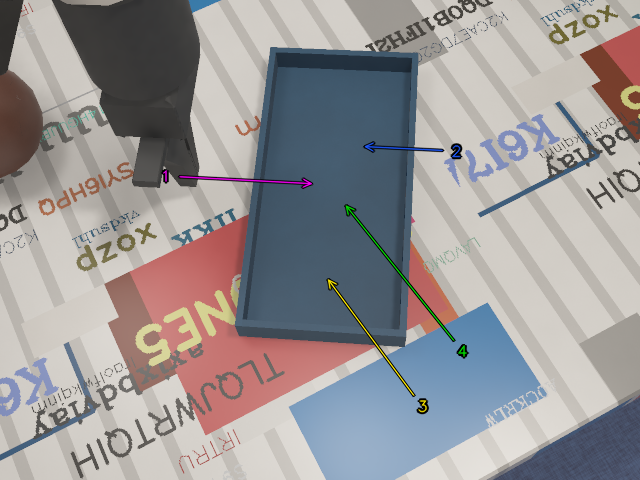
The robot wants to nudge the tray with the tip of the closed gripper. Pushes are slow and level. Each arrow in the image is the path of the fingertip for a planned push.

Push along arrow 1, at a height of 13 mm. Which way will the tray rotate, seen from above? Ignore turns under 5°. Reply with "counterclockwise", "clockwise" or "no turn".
no turn

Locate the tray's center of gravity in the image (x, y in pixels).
[333, 190]
